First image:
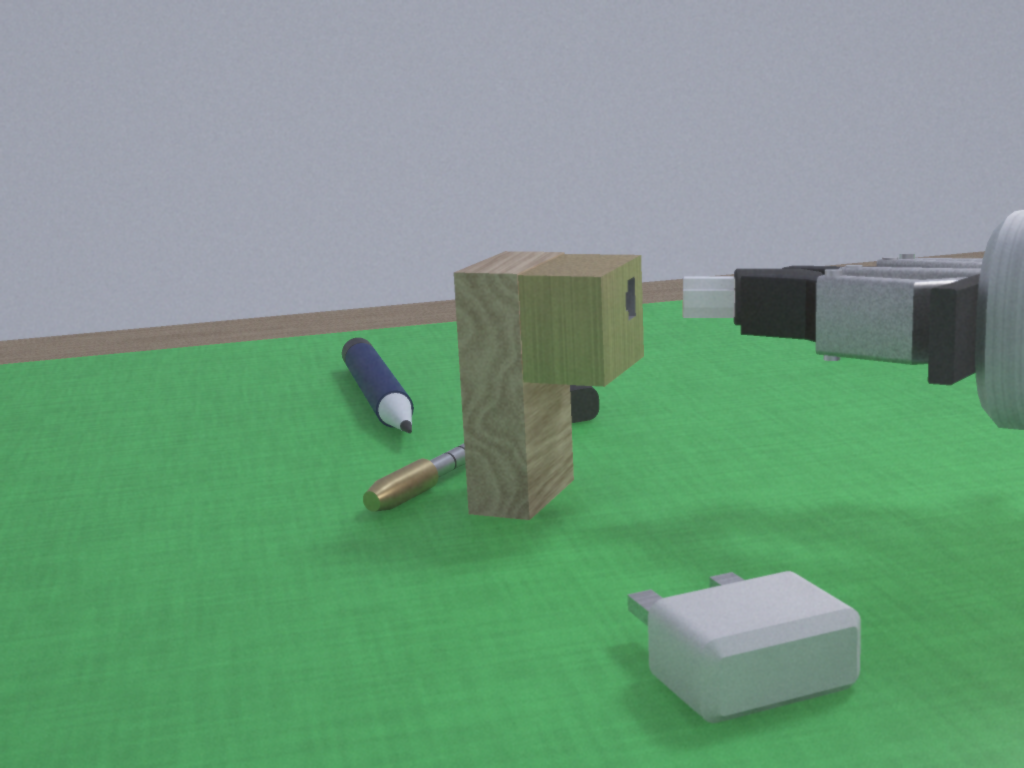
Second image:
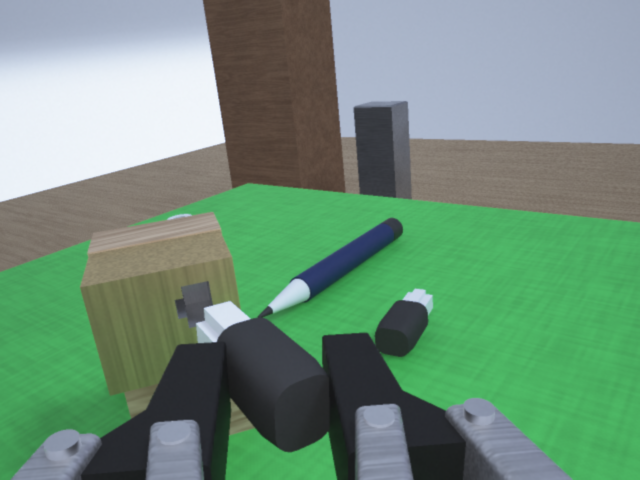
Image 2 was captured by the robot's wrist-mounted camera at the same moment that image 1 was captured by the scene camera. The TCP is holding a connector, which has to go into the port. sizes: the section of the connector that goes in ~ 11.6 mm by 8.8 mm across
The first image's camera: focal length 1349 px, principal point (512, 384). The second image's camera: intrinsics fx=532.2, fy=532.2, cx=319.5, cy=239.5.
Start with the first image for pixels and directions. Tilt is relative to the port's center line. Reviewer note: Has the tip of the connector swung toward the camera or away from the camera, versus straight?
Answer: The tip has swung 15° toward the camera.
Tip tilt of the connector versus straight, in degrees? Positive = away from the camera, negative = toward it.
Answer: -15°
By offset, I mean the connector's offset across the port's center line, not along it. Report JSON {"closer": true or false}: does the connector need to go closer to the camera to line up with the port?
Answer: {"closer": true}
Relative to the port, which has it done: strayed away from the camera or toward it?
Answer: away
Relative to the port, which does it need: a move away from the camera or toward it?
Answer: toward
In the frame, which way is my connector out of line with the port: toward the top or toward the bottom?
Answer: top
